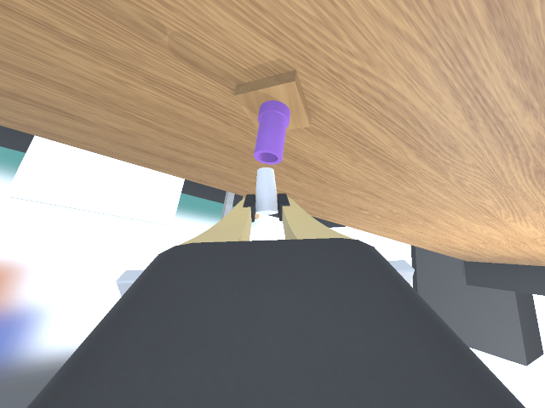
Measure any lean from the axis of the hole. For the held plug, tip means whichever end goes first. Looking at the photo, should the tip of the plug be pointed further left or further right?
It should be pointed further right.

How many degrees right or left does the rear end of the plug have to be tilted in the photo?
9.5° left.

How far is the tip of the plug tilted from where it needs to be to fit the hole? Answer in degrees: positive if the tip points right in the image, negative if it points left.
-9.5°

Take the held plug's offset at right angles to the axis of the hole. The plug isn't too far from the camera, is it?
No, it isn't.
